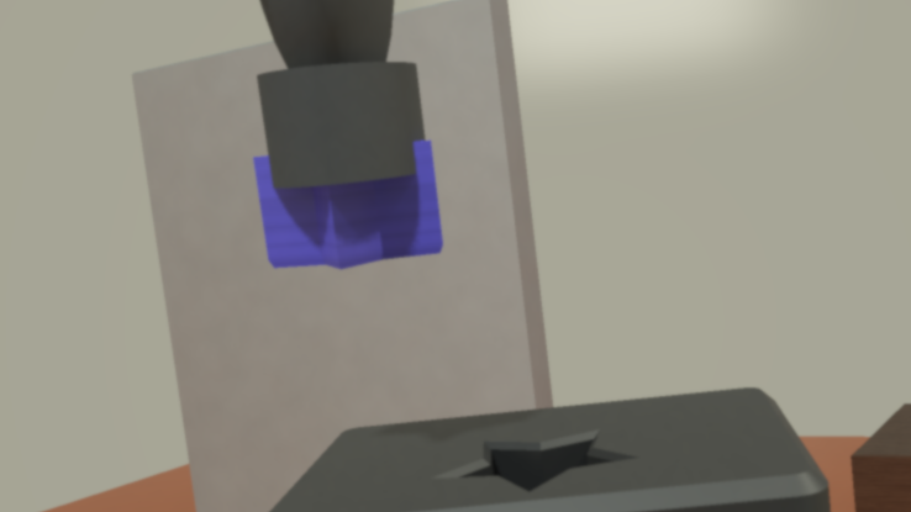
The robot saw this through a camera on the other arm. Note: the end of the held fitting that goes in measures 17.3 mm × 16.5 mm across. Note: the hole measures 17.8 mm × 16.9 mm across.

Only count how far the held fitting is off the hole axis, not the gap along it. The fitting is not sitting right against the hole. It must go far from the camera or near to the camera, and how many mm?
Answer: Near to the camera, by 6.5 mm.

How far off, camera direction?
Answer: 6.5 mm too far from the camera.

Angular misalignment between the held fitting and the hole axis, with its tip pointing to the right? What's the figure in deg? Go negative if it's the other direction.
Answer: -0.7

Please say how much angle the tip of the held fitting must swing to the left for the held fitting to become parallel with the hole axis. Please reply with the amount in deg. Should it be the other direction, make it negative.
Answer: -0.7

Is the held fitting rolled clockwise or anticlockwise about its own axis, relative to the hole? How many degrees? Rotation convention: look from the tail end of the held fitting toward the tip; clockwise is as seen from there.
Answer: 1.3° clockwise

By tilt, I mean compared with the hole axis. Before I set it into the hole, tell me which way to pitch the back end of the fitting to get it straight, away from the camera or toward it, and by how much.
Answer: Away from the camera by 1.8°
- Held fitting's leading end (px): [363, 257]
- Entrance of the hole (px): [536, 458]
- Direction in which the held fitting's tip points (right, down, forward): [0.09, 0.98, 0.19]
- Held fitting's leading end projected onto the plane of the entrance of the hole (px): [392, 461]
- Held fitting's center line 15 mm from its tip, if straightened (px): [341, 105]
